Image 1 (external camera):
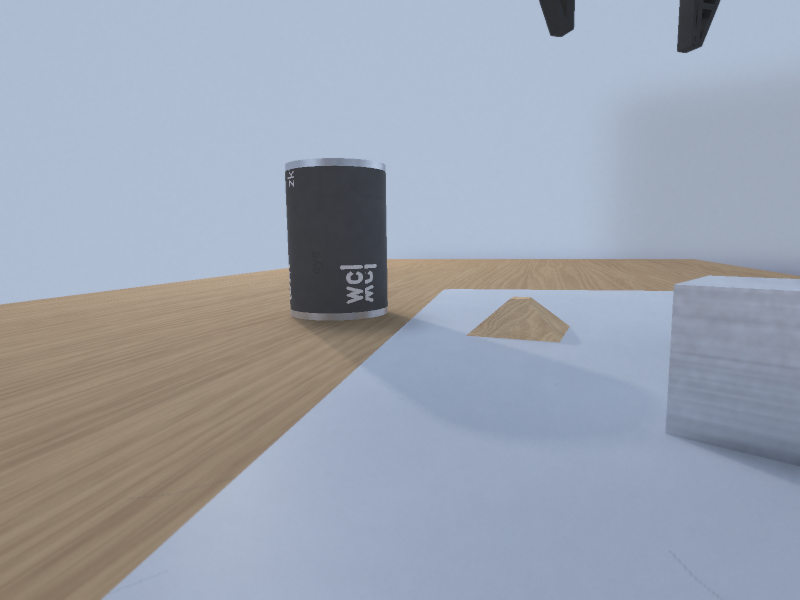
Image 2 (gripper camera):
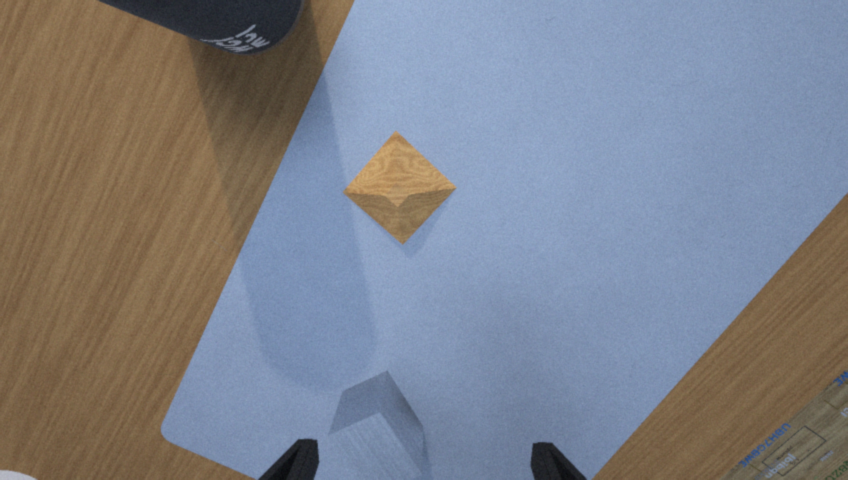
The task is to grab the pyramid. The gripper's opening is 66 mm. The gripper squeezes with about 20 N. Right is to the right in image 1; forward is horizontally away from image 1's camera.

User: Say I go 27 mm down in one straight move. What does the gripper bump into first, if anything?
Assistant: Nothing
